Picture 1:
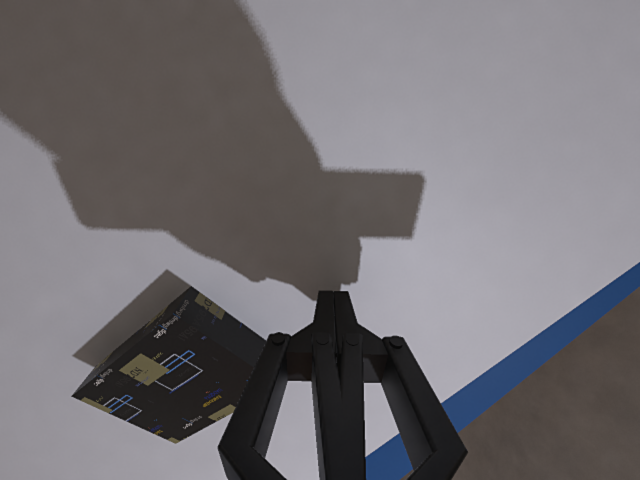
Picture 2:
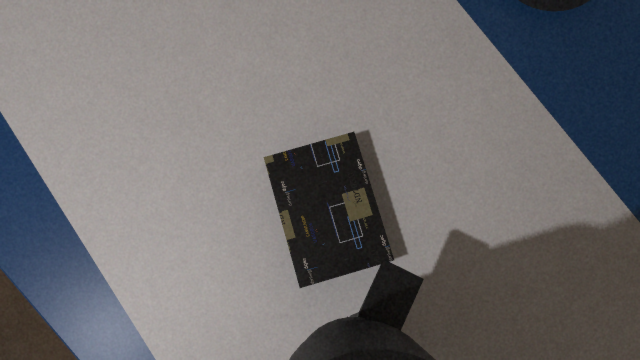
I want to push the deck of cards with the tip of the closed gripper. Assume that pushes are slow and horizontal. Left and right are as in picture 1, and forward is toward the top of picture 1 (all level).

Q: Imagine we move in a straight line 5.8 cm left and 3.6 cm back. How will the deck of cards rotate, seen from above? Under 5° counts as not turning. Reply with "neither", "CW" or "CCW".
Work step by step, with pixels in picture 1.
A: The push goes from [332, 304] to [220, 355].
In picture 1, it goes mostly left.
The center of mass is at [182, 374].
The push's line passes through the center of mass.
Pushing left, through the center of mass, slides it with almost no turn.
Answer: neither
